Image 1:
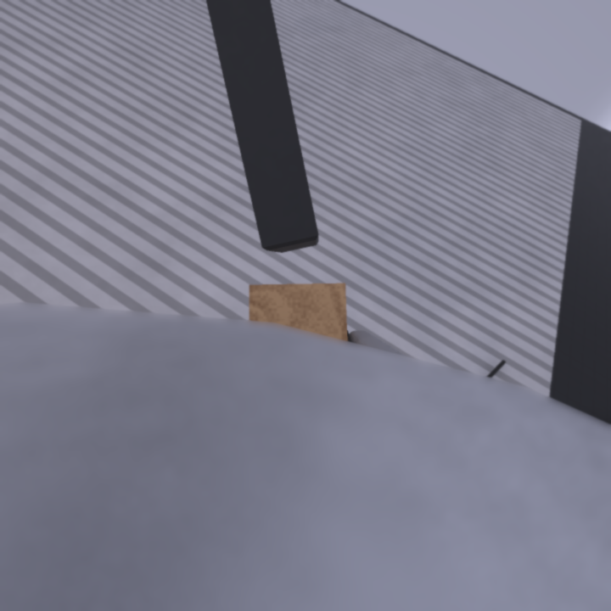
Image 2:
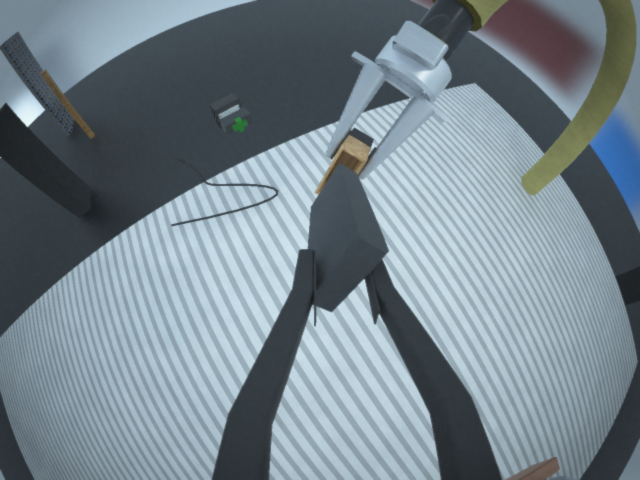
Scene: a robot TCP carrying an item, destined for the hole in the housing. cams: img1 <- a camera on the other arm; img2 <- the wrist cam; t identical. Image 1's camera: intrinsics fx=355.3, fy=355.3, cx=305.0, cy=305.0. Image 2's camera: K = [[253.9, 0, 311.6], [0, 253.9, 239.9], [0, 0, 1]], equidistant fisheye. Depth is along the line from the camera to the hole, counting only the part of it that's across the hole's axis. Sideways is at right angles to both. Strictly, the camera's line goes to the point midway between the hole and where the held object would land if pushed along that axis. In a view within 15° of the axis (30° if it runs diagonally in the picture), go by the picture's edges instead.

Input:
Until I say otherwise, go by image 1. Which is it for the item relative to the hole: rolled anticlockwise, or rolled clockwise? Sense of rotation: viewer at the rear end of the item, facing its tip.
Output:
Clockwise
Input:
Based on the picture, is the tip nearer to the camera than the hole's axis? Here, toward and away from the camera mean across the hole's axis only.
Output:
No
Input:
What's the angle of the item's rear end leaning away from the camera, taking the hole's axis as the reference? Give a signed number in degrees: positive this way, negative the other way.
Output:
-14
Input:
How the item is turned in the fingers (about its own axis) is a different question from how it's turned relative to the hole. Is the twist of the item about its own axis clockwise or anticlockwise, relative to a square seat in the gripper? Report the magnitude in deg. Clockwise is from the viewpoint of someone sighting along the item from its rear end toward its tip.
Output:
30 deg clockwise
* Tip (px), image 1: x=295, y=247
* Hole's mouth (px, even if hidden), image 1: x=298, y=298
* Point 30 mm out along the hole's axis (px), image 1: x=296, y=211
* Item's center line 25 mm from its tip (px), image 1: x=280, y=174
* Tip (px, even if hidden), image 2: x=333, y=189
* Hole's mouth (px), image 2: x=338, y=177
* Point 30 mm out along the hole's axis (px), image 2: x=330, y=193
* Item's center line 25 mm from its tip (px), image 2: x=334, y=201
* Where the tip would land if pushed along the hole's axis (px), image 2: x=337, y=180
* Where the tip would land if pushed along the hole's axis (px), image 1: x=296, y=299
